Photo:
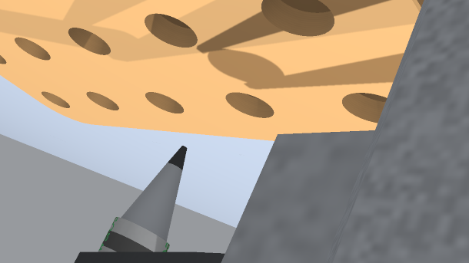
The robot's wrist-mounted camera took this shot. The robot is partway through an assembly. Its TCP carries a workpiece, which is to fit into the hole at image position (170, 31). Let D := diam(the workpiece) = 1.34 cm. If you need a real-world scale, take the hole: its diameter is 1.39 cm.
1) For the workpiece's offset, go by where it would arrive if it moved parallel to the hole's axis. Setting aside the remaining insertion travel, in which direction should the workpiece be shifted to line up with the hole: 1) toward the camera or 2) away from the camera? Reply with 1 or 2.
1
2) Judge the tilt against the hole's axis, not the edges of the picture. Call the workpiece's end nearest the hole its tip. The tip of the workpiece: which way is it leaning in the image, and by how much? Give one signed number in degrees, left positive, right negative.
-3°
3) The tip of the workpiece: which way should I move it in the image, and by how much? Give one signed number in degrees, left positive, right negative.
3°
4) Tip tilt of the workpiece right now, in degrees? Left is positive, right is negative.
-3°
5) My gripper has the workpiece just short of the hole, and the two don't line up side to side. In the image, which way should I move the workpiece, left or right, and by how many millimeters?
Left, 14 mm
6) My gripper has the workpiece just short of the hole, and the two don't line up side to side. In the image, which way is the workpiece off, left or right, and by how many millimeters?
Right, 14 mm
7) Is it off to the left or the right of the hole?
right
